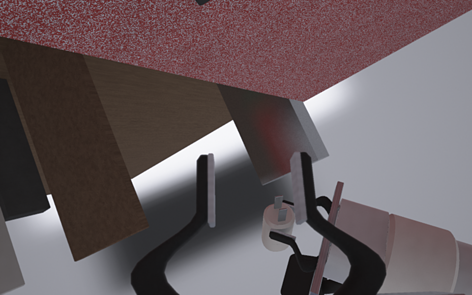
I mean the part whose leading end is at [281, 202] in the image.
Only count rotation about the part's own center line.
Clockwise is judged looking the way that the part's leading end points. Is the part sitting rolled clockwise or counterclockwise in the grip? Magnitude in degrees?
32° clockwise
